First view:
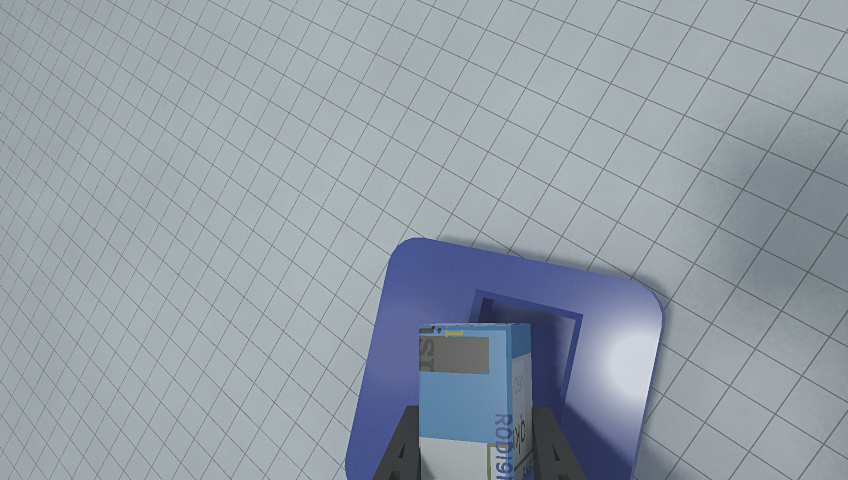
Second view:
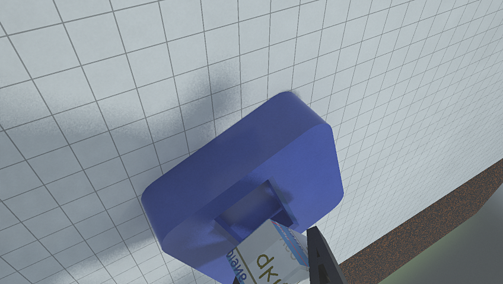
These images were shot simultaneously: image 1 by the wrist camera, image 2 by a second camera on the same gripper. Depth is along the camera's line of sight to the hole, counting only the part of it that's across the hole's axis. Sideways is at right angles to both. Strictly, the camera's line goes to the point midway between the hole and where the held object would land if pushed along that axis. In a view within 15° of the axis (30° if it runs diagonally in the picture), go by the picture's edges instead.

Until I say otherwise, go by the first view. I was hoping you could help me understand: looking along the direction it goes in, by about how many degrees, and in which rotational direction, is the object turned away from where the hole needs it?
14° counterclockwise

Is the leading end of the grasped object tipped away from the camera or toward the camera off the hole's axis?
Away

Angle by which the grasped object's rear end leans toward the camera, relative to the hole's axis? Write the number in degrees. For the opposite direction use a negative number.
2
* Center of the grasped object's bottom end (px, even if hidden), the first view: x=490, y=420
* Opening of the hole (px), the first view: x=505, y=404
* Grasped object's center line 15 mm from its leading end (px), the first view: x=472, y=432
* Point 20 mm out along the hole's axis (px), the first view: x=480, y=416
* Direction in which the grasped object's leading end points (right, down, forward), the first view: [0.39, 0.11, 0.92]
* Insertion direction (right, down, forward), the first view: [0.42, 0.11, 0.90]
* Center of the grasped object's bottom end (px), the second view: x=274, y=245
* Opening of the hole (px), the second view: x=261, y=224
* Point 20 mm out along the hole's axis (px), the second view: x=286, y=260
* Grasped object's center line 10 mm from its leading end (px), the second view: x=287, y=265
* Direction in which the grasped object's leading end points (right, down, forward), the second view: [-0.48, -0.63, 0.61]
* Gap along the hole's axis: 0.0124 m
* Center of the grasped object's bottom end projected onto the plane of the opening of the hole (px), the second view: x=259, y=223
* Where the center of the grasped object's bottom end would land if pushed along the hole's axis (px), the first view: x=504, y=412

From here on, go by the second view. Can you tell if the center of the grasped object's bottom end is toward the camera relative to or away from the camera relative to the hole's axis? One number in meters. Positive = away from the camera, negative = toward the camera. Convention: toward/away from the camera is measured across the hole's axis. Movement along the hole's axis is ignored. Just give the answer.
-0.0022

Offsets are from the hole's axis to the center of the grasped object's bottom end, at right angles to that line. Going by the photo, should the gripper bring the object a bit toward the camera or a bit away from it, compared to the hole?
A bit away from the camera, 2.2 mm.

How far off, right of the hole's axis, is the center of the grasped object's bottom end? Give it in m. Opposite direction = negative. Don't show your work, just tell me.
-0.0005

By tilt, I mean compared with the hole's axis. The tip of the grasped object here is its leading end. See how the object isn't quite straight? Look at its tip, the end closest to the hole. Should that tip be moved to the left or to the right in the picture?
Left

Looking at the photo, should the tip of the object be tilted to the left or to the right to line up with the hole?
To the left.
